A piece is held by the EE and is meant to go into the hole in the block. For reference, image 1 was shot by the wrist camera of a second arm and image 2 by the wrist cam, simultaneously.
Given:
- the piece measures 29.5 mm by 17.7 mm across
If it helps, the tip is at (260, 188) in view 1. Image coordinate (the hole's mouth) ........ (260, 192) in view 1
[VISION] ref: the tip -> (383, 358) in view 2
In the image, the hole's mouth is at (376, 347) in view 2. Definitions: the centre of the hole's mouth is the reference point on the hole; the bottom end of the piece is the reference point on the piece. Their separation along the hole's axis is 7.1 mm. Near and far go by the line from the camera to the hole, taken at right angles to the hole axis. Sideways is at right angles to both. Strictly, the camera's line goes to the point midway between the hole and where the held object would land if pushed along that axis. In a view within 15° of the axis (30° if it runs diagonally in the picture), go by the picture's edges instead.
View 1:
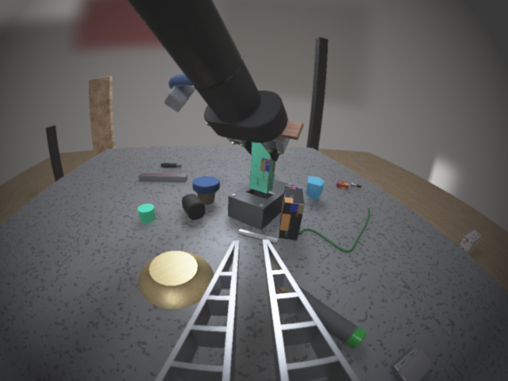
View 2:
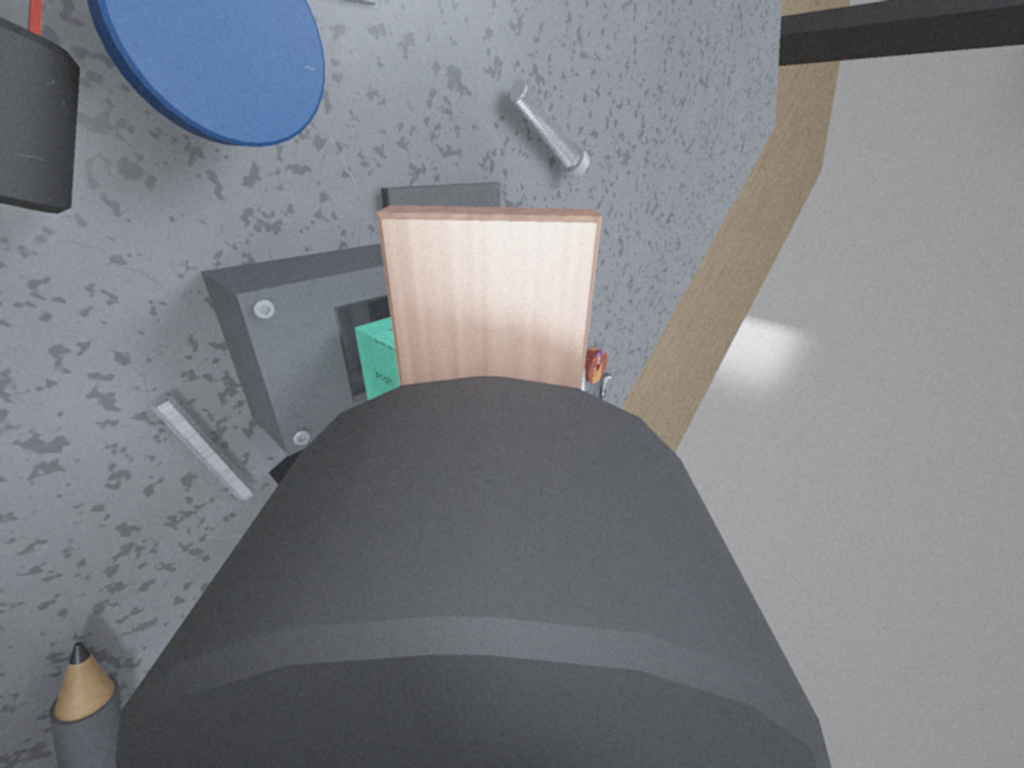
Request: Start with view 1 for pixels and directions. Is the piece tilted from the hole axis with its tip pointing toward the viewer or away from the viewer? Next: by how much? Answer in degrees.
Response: 0.3 deg toward
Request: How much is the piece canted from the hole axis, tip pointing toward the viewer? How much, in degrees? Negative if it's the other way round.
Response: +0.3
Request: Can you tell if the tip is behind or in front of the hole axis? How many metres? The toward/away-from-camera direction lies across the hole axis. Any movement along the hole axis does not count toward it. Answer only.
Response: 0.0023 m in front
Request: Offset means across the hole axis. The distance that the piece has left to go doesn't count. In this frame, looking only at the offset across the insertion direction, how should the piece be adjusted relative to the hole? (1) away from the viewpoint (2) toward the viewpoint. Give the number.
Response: 1
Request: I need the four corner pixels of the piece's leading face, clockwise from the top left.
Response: (249, 188), (255, 184), (272, 189), (266, 193)
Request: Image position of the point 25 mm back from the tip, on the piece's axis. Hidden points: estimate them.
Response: (262, 172)
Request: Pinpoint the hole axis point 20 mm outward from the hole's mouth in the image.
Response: (261, 180)
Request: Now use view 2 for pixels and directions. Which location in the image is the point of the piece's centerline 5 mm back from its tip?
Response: (391, 363)
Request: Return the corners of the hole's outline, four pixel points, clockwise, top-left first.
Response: (339, 311), (397, 296), (407, 377), (356, 398)
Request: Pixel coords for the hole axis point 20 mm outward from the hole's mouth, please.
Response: (408, 365)
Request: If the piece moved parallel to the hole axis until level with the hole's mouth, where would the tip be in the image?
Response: (372, 352)
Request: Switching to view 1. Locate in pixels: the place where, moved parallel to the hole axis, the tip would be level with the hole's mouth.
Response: (260, 193)
